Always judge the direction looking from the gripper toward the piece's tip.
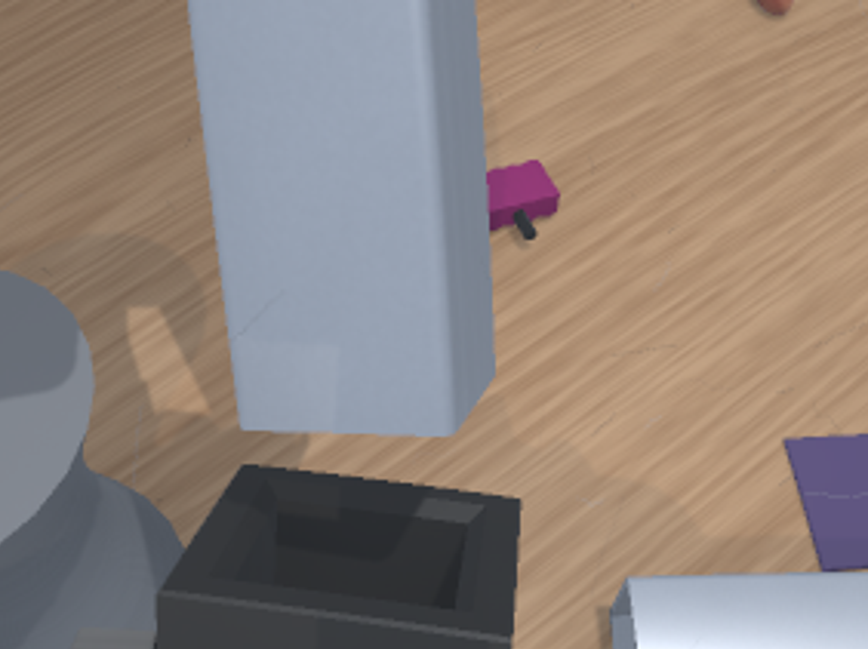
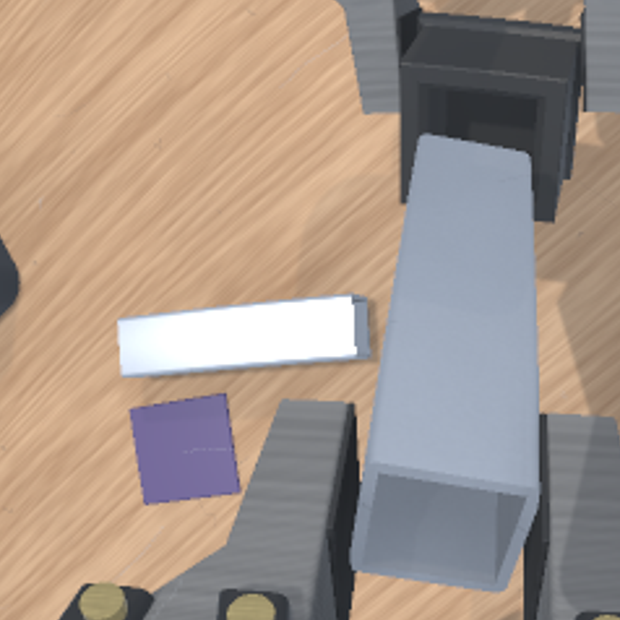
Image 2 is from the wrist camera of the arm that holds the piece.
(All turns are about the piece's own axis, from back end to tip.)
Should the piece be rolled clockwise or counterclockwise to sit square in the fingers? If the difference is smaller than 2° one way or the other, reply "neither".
counterclockwise
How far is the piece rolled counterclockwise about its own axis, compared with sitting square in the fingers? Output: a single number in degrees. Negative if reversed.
-9
